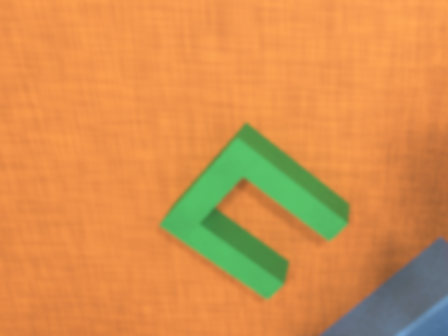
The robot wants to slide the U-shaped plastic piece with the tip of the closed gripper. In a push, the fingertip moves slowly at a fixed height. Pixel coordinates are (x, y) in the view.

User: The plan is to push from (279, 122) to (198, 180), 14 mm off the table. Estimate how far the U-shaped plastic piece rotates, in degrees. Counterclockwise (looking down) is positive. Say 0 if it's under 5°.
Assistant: 37
